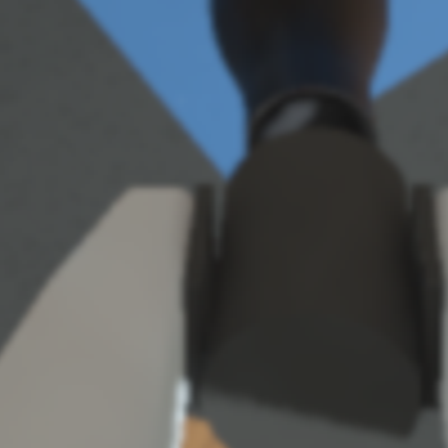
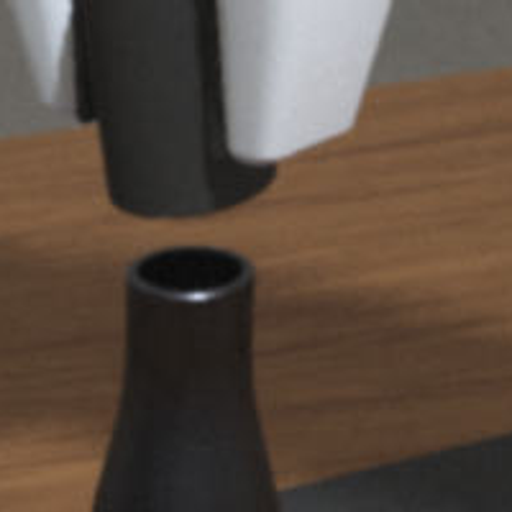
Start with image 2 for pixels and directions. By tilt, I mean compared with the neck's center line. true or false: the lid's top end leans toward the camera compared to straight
true

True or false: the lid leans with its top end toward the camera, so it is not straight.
True

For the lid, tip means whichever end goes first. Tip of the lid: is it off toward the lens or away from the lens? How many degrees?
Away from the lens, 2.2°

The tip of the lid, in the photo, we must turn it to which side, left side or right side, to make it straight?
left
